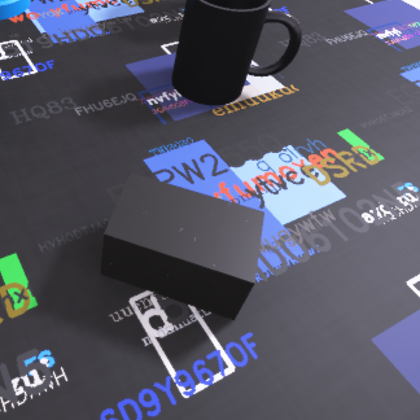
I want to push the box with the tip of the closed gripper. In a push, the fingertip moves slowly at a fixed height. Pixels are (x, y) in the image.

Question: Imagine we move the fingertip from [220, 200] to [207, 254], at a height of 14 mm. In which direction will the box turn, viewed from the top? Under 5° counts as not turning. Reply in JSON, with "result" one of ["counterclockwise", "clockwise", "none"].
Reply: {"result": "clockwise"}
